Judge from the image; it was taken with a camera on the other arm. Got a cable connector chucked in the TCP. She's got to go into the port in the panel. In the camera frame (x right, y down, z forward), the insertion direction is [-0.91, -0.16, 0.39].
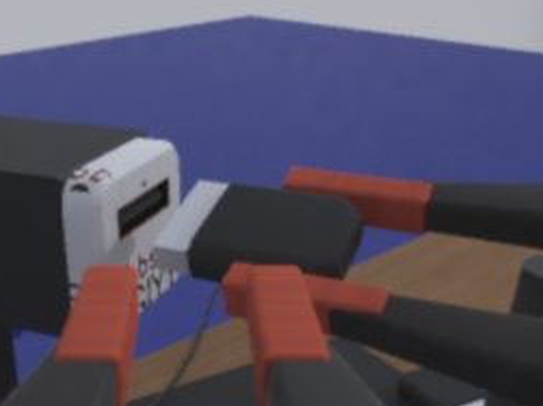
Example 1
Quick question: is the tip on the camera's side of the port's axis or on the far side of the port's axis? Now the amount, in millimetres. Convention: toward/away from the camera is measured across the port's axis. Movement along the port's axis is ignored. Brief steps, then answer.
Tip at (178, 223), port at (144, 207)
Gap along the axis ≈ 15.0 mm
Pushed straight in, it lands at (128, 216)
Its miss has a component of 14.6 px towards the camera
Scale that way ≈ 1.66 px/mm
Offset = 14.6 / 1.66 = 8.8 mm
So: Camera's side, 8.8 mm
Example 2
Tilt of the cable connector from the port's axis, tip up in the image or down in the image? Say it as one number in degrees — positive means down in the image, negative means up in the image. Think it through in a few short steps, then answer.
Tip at (178, 223)
30 mm back along its center line: (284, 240)
If it were straight, that would be at (284, 238)
The difference has a component of 1.8 px down in the image
At about 3.95 px/mm, that's 1.8 / 3.95 = 0.5 mm
Its rear end leans asin(0.5 / 30) = 1° that way, so its tip points up in the image
So: -1
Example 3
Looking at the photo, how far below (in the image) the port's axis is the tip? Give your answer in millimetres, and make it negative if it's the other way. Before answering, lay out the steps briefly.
Tip at (178, 223), port at (144, 207)
Gap along the axis ≈ 15.0 mm
Pushed straight in, it lands at (128, 216)
Its miss has a component of 10.9 px down in the image
Scale that way ≈ 3.61 px/mm
Offset = 10.9 / 3.61 = 3.0 mm
So: 3.0
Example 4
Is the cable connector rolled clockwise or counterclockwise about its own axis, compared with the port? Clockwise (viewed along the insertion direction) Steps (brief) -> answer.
Across its tip, its midline runs from (176, 211) to (180, 235)
Matched to the port, that would run from (178, 209) to (178, 237)
So it's rolled about 16° counterclockwise
So: Counterclockwise
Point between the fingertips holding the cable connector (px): (261, 236)
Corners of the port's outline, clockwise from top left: (117, 210), (168, 177), (169, 204), (119, 240)
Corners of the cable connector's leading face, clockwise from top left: (199, 179), (202, 203), (156, 269), (151, 245)
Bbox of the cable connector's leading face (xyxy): [151, 179, 202, 269]
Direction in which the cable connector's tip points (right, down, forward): [-0.90, -0.18, 0.39]
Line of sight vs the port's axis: 63°
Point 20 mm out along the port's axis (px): (209, 216)
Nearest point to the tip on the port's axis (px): (193, 214)
